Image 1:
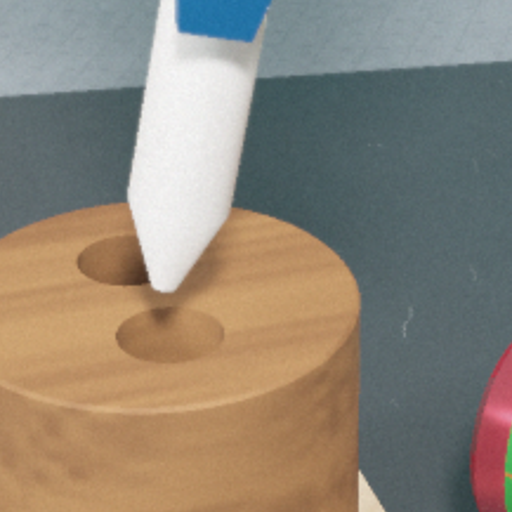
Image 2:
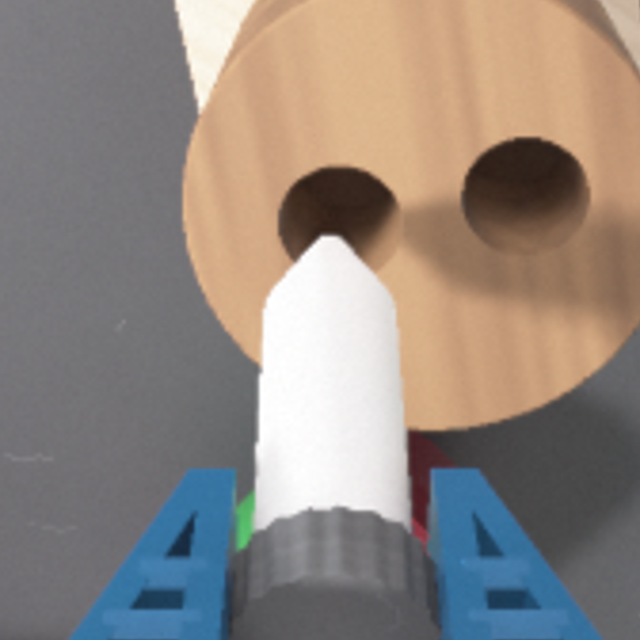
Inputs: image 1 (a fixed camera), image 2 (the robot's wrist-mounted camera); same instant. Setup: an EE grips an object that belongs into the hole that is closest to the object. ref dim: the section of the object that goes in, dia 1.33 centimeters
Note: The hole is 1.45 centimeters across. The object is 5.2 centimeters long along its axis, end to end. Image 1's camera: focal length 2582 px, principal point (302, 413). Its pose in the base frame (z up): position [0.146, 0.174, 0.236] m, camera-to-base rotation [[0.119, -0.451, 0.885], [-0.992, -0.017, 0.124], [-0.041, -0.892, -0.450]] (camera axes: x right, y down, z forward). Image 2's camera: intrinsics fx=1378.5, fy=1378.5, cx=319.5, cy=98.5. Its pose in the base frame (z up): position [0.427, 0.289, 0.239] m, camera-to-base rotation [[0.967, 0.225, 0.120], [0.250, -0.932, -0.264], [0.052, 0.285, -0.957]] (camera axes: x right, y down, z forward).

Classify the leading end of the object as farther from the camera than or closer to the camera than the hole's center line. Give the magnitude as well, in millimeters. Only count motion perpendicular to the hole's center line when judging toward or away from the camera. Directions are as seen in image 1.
0.8 mm closer
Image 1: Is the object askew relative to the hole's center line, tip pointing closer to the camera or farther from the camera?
closer
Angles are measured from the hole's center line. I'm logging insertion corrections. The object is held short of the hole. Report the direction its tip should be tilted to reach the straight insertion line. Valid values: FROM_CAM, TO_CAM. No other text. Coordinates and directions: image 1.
FROM_CAM
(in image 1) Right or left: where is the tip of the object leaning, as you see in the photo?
left
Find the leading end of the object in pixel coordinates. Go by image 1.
(164, 286)
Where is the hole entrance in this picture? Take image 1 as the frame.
(170, 334)
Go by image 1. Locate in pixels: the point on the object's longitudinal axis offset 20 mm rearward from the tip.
(189, 146)
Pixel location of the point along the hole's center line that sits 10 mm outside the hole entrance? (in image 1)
(167, 269)
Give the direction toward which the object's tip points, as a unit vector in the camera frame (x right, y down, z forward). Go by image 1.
[-0.18, 0.87, 0.46]
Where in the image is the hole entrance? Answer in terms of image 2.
(340, 224)
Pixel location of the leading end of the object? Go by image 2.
(329, 247)
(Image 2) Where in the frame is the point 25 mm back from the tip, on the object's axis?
(331, 404)
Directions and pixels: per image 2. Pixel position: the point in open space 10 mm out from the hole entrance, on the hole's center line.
(336, 260)
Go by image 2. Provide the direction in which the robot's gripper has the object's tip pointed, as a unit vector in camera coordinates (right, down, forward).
[0.00, -0.49, 0.87]
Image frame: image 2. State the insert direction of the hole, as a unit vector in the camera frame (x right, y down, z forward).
[0.06, -0.30, 0.95]
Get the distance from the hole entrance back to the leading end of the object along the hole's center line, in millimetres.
8.0
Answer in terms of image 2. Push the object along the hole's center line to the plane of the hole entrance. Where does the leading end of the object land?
(333, 219)
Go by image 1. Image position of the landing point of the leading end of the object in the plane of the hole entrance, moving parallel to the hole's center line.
(166, 338)
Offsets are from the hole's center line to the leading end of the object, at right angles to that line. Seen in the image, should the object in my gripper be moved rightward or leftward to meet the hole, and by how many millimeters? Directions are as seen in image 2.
Rightward, 0.9 mm
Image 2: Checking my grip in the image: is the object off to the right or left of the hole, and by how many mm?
Left, 0.9 mm
